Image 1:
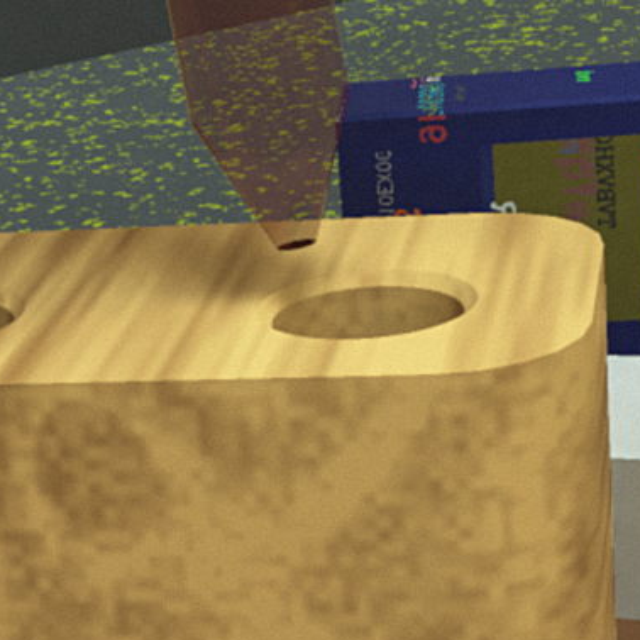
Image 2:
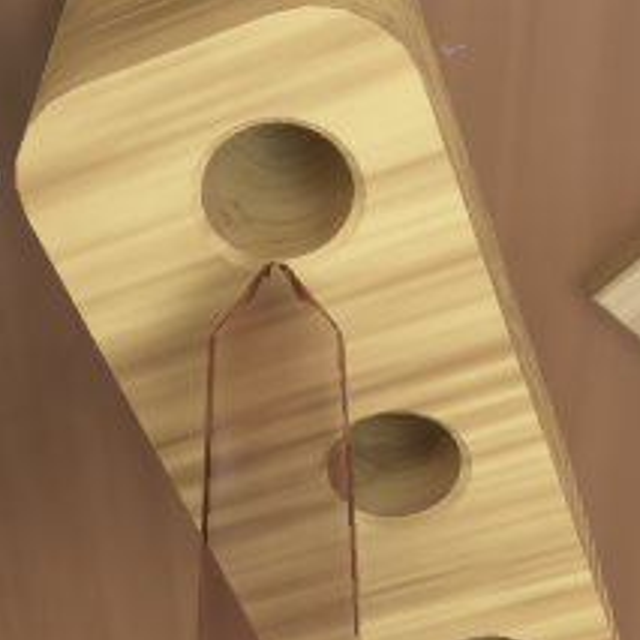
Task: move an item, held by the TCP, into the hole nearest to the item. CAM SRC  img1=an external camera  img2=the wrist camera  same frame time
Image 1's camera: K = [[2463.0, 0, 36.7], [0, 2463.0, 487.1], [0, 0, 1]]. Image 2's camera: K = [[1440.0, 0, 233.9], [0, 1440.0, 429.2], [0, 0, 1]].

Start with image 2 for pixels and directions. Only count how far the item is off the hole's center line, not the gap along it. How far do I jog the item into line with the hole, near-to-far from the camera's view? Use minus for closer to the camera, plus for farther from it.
-6 mm
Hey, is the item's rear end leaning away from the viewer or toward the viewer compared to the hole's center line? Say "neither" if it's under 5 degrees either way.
Away
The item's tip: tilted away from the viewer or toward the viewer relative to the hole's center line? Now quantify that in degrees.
Toward, 7 degrees
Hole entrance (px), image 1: x=366, y=303
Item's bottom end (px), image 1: x=296, y=244
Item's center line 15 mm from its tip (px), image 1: x=261, y=63
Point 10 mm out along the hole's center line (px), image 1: x=358, y=182
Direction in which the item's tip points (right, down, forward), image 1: [0.22, 0.93, 0.30]
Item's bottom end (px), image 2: x=276, y=274
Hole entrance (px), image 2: x=277, y=198
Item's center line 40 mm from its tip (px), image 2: x=278, y=585
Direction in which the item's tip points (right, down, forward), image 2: [0.02, -0.70, 0.71]
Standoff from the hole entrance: 4 mm
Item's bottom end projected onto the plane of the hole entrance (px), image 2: x=276, y=252
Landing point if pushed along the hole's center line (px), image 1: x=300, y=296
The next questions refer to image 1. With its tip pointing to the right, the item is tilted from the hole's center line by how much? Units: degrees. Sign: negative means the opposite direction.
6
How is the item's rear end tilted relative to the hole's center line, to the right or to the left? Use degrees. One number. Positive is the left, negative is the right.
6
